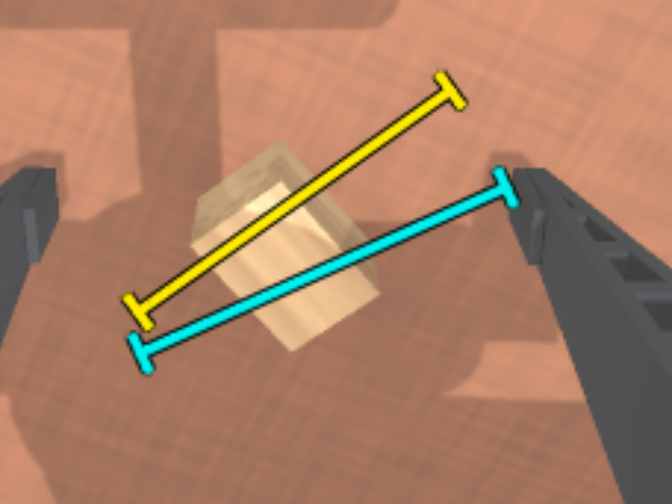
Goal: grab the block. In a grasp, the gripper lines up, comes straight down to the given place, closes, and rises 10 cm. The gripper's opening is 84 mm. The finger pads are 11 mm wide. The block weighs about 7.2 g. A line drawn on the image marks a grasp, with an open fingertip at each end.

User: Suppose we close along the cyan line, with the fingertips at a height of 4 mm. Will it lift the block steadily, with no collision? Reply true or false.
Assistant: true
